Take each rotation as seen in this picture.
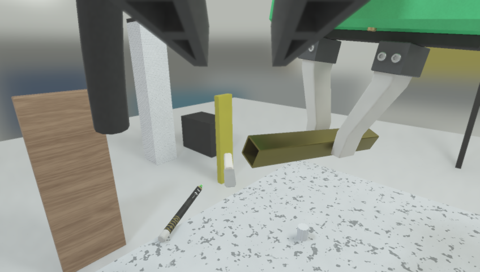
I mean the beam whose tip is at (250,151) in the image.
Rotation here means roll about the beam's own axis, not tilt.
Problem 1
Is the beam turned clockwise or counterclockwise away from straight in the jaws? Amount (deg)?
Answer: 17 degrees clockwise
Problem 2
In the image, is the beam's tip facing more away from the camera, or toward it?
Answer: toward
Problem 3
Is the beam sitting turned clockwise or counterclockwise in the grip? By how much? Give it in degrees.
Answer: 17 degrees clockwise
